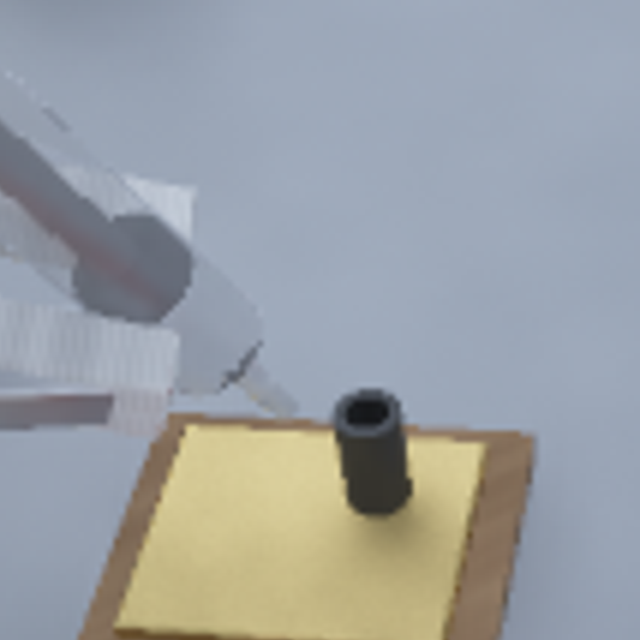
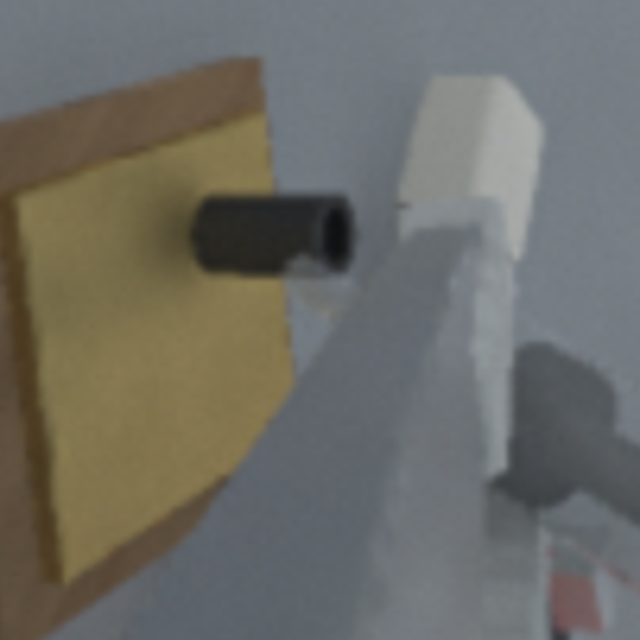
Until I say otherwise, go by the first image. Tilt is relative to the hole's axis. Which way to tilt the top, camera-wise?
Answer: Away from the camera.
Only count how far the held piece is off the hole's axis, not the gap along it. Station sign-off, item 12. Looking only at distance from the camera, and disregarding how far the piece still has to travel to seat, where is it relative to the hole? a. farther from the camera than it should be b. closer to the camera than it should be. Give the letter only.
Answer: a
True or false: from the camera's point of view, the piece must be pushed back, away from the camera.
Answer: False
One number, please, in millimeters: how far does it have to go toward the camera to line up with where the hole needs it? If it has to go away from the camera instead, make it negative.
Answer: +1.7 mm
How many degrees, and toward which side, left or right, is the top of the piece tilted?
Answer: 26 degrees, left
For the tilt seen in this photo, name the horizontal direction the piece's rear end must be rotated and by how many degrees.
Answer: Right, 26°
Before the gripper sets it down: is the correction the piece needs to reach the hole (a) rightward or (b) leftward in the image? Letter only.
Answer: a
